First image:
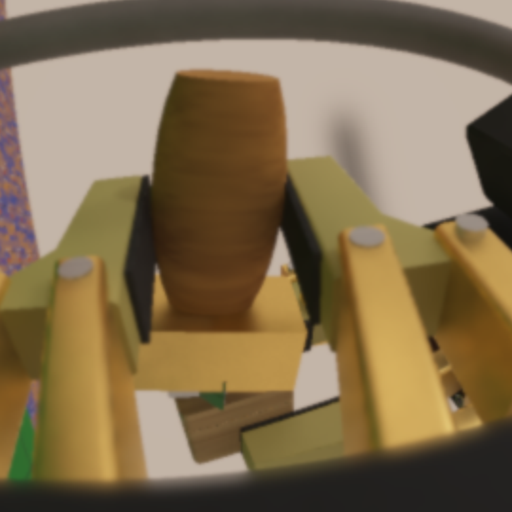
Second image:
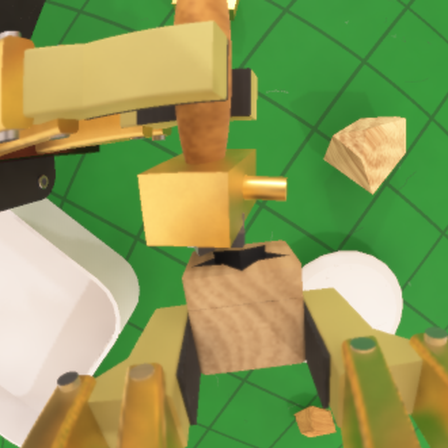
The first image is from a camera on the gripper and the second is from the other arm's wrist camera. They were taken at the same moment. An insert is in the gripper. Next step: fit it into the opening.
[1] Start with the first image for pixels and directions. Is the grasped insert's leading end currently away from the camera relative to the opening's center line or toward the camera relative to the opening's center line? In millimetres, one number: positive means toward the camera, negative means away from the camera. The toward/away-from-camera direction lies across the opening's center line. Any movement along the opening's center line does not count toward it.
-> 8.1

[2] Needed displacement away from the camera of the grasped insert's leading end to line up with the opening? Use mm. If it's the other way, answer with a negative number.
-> 8.1

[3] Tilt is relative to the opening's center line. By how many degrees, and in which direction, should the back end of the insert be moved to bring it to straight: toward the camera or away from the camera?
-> 6°, toward the camera

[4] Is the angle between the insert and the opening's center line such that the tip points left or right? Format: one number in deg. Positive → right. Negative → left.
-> -10

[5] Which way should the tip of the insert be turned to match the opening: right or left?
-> Right

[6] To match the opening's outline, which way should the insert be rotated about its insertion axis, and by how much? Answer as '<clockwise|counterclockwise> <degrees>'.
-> counterclockwise 13

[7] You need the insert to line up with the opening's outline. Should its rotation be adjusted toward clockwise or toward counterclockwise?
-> It should be adjusted toward counterclockwise.

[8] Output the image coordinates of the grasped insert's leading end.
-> (205,379)

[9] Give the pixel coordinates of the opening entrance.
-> (222,358)

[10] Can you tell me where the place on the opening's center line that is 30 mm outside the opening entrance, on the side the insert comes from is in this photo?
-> (210,262)

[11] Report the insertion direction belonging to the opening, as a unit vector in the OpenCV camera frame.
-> [0.06, 0.83, 0.56]

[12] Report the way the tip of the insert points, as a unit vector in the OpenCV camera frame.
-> [-0.09, 0.89, 0.44]

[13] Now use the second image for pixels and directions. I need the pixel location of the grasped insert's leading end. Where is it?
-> (210,241)

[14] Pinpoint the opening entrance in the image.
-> (240,256)

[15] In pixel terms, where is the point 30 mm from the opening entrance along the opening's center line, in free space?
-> (226,133)

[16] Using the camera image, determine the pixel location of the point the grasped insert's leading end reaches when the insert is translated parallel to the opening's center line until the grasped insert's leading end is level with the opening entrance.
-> (211,254)

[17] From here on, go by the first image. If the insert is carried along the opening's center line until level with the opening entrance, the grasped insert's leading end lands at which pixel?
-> (207,388)

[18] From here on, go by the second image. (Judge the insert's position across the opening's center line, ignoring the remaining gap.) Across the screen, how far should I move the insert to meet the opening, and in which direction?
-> 6.9 mm to the right

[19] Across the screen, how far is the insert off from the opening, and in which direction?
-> 6.9 mm to the left
